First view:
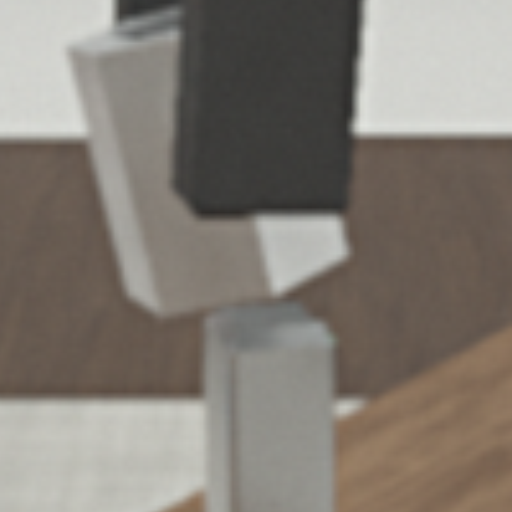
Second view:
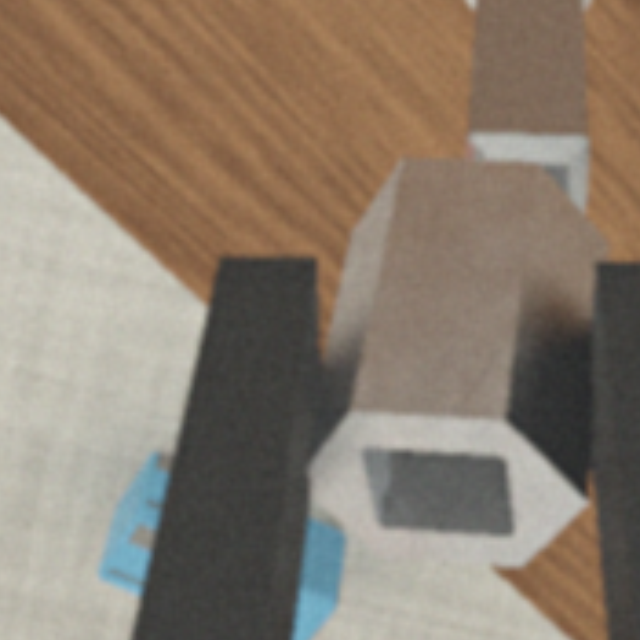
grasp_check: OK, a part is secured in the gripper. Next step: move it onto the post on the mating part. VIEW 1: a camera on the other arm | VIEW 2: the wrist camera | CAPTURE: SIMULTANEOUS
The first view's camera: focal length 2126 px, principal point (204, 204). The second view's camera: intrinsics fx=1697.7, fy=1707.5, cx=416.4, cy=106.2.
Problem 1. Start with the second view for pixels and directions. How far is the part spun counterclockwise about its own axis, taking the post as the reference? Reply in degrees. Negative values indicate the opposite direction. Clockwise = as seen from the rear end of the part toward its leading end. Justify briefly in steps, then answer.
Across its leading end, its midline runs from (360, 231) to (601, 240)
Matched to the post, that would run from (359, 224) to (601, 247)
So it's rolled about 5° counterclockwise
So: 5

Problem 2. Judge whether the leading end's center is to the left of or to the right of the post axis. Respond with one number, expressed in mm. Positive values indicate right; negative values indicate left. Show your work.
Leading end at (479, 235), post at (525, 197)
Gap along the axis ≈ 3.5 mm
Pushed straight on, it lands at (480, 215)
Its miss has a component of 44.4 px left
Scale that way ≈ 9.62 px/mm
Offset = 44.4 / 9.62 = 4.6 mm
So: -4.6

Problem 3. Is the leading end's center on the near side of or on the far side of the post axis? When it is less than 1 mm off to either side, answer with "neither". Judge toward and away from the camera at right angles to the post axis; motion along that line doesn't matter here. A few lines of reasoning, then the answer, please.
The second view: leading end at (479, 235), post at (525, 197)
The first view: leading end at (236, 277), post at (268, 315)
Let g be the gap along the axis, d the offset away from the second view's camera, and s the offset to the right in the second view
s ≈ -4.6 mm
In the second view it looks 4.0 mm out along the axis: 0.58 g + 0.82 d + 0.02 s = 4.0
In the first view it looks 4.5 mm out along the axis: 0.95 g - 0.08 d - 0.29 s = 4.5
Solving: g = 3.5 mm, d = 2.5 mm
So: far side

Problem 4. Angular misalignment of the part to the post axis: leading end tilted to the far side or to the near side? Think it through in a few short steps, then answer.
If it were straight, the part would be seen about 37° from end-on
It's seen about 49° from end-on
Its rear end leans 49 - 37 = 12° to the far side, so its leading end points to the near side
So: near side
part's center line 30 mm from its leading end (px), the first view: (175, 29)
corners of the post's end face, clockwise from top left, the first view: (213, 306), (299, 299), (325, 324), (236, 332)
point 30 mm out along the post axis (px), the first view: (268, 59)
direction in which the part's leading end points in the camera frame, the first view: [0.23, 0.95, 0.21]
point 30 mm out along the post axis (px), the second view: (522, 393)
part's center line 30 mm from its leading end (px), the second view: (440, 485)
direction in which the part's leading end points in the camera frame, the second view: [0.14, -0.70, 0.70]
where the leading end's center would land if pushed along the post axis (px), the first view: (237, 305)
